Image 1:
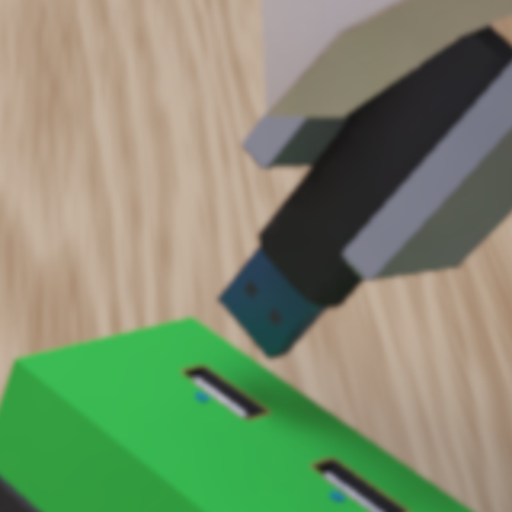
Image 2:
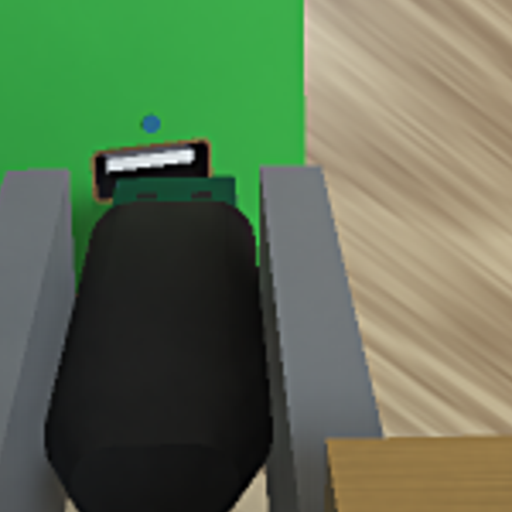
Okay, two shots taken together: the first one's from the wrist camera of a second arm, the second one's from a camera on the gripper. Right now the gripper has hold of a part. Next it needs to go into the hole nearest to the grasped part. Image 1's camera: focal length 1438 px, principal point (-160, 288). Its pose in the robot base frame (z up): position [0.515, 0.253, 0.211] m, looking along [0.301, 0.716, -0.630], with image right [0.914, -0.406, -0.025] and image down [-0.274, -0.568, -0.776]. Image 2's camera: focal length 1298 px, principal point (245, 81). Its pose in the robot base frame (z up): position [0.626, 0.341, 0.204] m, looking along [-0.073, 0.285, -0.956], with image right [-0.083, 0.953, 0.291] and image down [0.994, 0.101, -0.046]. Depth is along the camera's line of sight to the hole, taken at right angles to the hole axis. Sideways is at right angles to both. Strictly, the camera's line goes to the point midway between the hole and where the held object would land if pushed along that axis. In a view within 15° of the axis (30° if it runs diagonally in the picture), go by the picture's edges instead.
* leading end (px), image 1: (250, 327)
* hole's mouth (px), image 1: (224, 391)
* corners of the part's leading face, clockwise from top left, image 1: (214, 299), (234, 294), (287, 356), (267, 361)
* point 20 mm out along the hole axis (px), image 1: (273, 275)
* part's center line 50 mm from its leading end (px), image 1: (477, 55)
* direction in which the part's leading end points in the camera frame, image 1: [-0.36, 0.67, 0.64]
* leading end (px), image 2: (176, 197)
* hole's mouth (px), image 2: (152, 170)
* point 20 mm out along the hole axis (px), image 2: (204, 235)
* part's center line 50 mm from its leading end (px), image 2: (156, 464)
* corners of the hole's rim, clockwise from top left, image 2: (94, 155), (207, 141), (208, 185), (97, 200)
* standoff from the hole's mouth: 12 mm
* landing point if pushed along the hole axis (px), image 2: (148, 162)
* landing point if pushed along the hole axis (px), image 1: (222, 394)

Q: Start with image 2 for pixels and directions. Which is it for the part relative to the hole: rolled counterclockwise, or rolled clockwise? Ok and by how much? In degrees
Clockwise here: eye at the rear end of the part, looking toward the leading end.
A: 0 degrees

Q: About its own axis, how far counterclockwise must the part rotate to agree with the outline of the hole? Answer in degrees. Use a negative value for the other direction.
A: 0

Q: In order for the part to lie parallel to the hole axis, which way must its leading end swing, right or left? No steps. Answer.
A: left

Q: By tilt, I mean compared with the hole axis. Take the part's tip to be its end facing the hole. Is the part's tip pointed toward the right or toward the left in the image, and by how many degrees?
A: Toward the right, 17°

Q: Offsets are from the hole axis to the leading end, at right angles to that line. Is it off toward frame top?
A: Yes

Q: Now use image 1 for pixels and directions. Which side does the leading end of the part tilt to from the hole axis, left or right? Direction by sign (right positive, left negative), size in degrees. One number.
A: -14

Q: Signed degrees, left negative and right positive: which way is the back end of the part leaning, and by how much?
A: +14°
